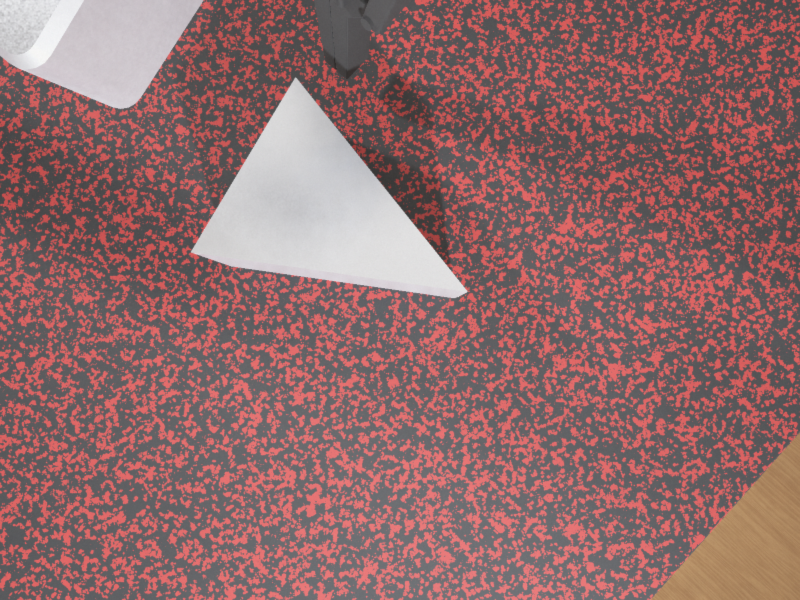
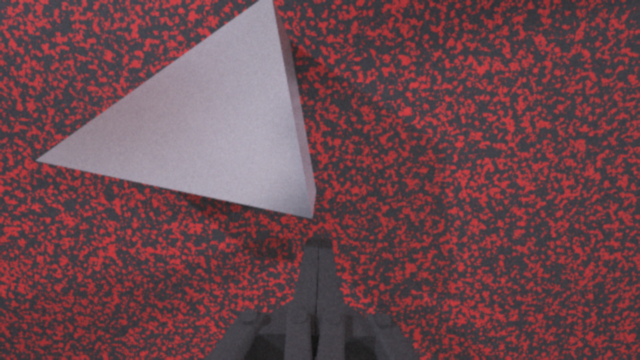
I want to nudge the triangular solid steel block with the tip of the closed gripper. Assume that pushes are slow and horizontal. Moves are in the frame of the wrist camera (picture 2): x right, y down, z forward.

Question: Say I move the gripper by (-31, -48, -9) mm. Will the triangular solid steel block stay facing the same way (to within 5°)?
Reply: No

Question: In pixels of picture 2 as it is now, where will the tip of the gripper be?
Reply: (252, 154)
